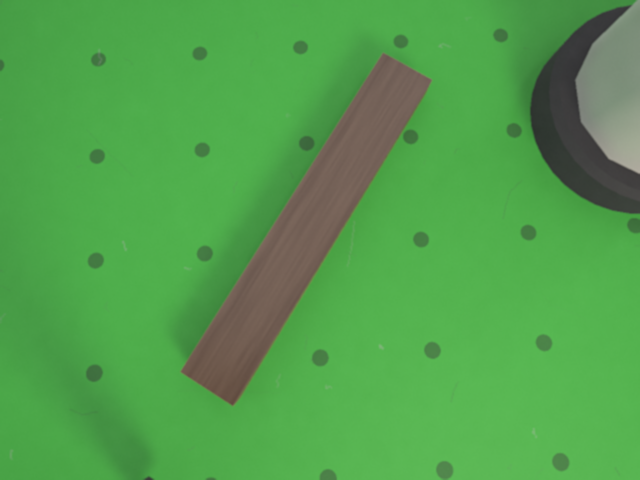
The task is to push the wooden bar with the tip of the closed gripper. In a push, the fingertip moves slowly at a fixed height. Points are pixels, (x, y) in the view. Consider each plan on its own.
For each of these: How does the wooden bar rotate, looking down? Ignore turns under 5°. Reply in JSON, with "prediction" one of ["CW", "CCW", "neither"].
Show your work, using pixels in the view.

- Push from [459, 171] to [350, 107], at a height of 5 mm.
Center of mass: [313, 221]
Looking along the push, its line passes 53 mm right of the center of mass.
Pushing on the right turns it counterclockwise.
Answer: {"prediction": "CCW"}

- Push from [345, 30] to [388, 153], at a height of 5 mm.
Center of mass: [313, 221]
Looking along the push, its line passes 41 mm left of the center of mass.
Pushing on the left turns it clockwise.
Answer: {"prediction": "CW"}

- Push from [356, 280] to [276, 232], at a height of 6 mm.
Center of mass: [313, 221]
Looking along the push, its line passes 12 mm left of the center of mass.
Pushing on the left turns it clockwise.
Answer: {"prediction": "CW"}
